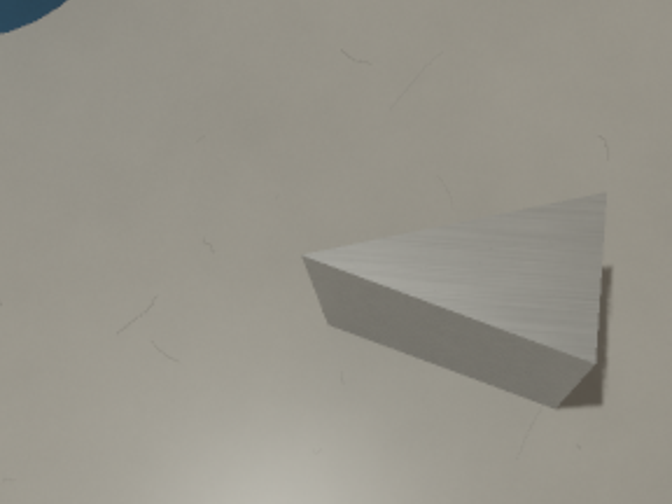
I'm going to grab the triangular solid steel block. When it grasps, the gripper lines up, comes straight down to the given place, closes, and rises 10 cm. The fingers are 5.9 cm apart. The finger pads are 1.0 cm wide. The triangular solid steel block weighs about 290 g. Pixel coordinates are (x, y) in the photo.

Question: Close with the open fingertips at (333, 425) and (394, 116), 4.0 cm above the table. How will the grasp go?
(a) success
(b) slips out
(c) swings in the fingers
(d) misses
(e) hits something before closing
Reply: a
